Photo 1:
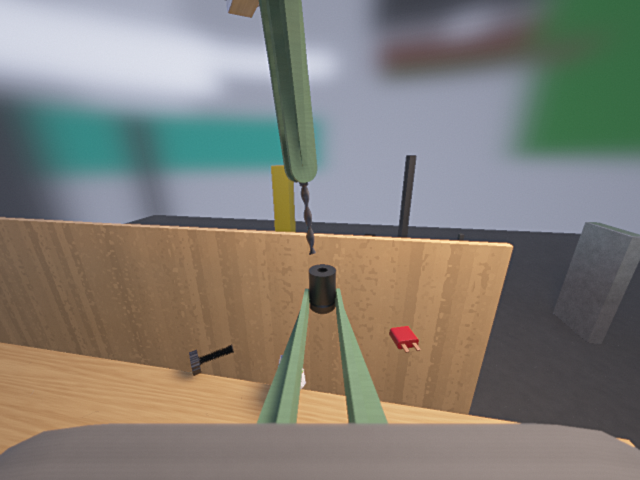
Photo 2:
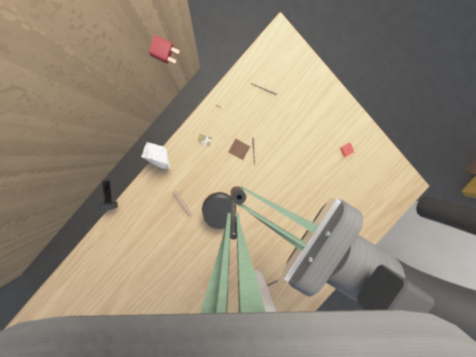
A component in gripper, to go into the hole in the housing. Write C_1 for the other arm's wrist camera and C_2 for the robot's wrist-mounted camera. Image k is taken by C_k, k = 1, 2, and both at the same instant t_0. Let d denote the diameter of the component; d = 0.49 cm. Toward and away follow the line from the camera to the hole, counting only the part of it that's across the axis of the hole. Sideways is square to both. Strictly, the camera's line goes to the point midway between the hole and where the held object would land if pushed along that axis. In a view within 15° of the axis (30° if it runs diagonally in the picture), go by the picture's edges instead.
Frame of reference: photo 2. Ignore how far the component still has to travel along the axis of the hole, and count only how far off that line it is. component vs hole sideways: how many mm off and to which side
7.3 mm, left
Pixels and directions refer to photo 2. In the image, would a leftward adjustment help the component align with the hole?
No
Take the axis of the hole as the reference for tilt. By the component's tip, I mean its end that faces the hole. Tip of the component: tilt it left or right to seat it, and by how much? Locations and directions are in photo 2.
Left by 7°
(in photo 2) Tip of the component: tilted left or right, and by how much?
Right by 7°
